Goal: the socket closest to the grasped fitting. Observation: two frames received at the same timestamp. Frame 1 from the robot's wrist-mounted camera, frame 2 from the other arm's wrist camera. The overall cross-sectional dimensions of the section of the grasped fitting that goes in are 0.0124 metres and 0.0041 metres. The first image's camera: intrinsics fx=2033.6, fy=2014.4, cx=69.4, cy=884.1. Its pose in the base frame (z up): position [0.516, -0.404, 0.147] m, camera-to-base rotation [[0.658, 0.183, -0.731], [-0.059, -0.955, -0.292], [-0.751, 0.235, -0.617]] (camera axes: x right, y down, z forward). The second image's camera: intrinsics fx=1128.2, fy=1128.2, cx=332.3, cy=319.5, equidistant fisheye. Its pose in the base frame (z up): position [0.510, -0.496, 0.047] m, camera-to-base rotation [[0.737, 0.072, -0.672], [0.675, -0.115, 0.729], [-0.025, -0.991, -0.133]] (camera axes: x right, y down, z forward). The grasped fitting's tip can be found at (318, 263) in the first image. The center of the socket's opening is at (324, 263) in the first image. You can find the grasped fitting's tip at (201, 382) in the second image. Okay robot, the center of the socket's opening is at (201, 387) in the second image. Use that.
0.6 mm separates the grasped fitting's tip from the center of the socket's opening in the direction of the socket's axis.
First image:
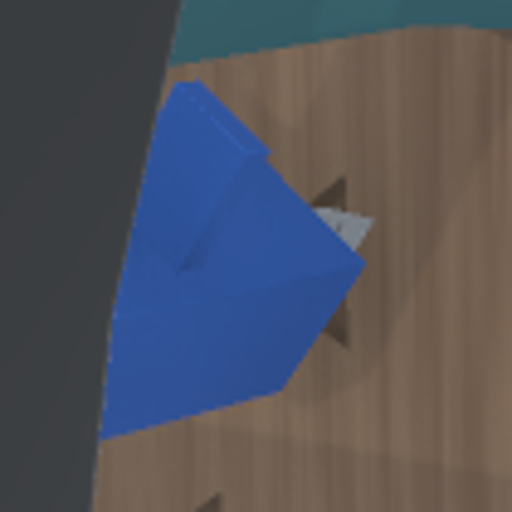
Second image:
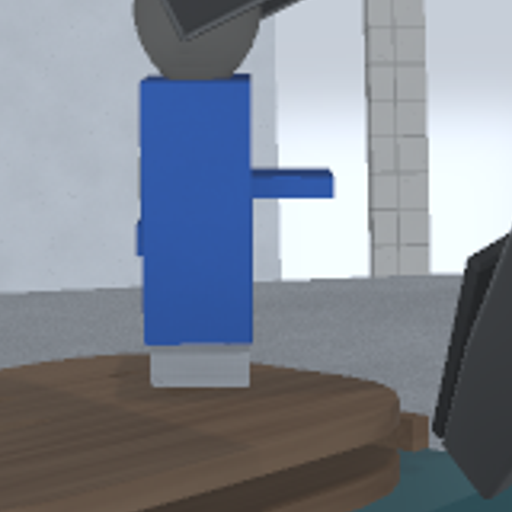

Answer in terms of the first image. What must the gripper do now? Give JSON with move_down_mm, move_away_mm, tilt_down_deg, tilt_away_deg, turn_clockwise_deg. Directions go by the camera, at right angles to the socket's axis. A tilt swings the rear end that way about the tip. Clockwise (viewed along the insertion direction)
{"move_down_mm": 0.0, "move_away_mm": 0.0, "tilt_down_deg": -5, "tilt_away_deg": 7, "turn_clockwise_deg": -43}
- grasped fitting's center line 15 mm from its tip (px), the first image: (204, 288)
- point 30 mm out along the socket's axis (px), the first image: (37, 282)
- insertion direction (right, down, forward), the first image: [0.75, -0.23, 0.62]
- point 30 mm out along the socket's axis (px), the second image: (192, 149)
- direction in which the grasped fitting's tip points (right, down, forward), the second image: [-0.02, 0.96, 0.28]
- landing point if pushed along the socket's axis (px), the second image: (201, 386)
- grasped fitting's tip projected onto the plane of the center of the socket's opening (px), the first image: (323, 263)
